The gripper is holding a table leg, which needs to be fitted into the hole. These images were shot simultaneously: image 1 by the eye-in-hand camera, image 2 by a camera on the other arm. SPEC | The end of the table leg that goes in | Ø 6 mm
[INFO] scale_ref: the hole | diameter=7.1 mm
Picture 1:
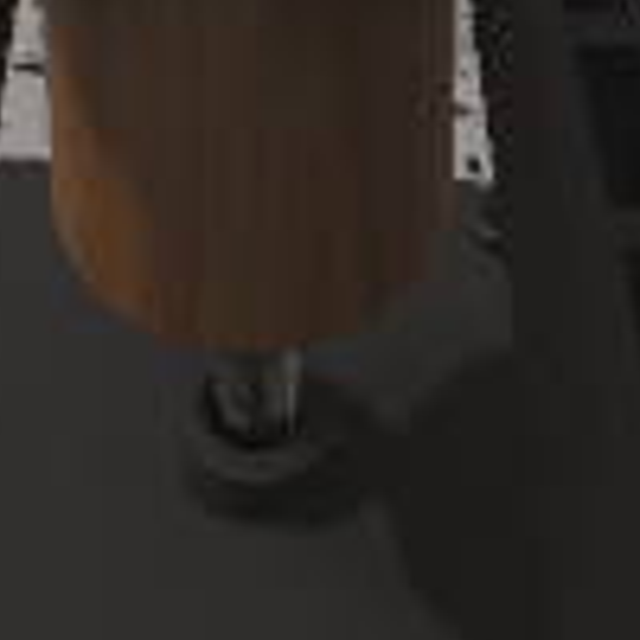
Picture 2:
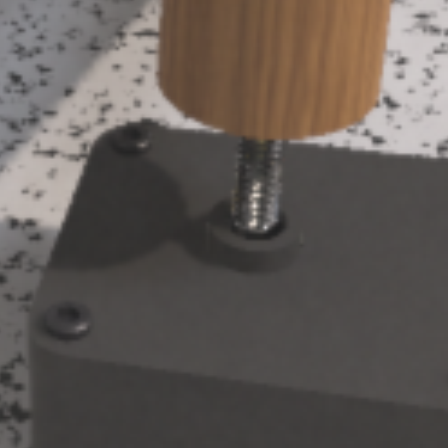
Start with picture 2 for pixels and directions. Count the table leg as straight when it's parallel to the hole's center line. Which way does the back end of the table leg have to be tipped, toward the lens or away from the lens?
Toward the lens
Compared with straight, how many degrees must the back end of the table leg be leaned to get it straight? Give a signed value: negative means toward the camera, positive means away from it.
-2.4°
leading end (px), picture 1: [258, 398]
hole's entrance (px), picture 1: [253, 402]
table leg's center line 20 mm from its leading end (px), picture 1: [253, 191]
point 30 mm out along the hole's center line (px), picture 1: [258, 68]
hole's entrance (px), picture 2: [256, 221]
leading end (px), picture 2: [253, 219]
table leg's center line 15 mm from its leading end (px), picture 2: [263, 123]
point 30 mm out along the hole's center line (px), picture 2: [268, 26]
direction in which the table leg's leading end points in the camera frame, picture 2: [-0.02, 0.81, 0.59]
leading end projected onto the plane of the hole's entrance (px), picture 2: [253, 221]
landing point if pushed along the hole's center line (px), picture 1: [258, 401]
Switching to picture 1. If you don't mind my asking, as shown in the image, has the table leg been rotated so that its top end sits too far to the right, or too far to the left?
Its top end sits 1.5° too far to the left.
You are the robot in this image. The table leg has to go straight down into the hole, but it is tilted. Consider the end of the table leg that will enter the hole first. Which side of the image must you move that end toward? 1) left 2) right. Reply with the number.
1
